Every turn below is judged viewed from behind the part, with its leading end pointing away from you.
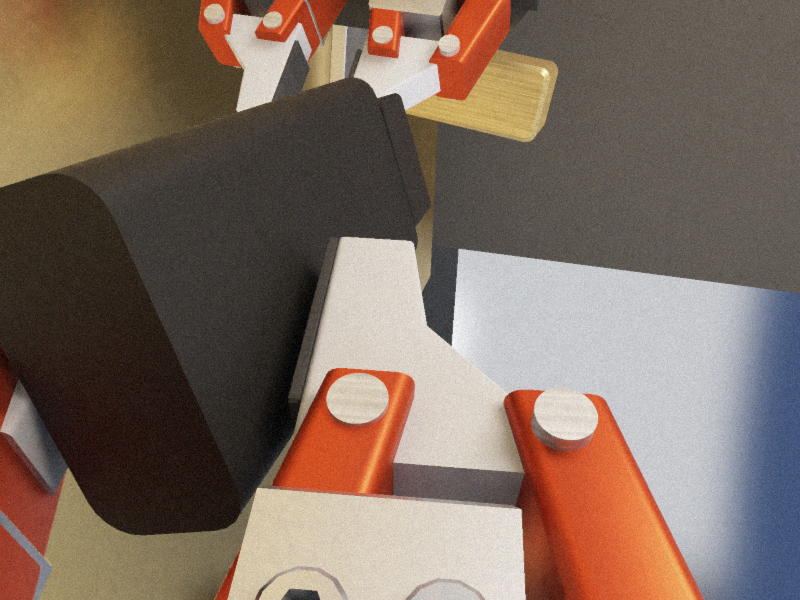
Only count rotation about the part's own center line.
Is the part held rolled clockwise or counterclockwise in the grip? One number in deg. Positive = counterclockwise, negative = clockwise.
19
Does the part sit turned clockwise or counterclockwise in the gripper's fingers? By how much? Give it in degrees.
Counterclockwise, 19°
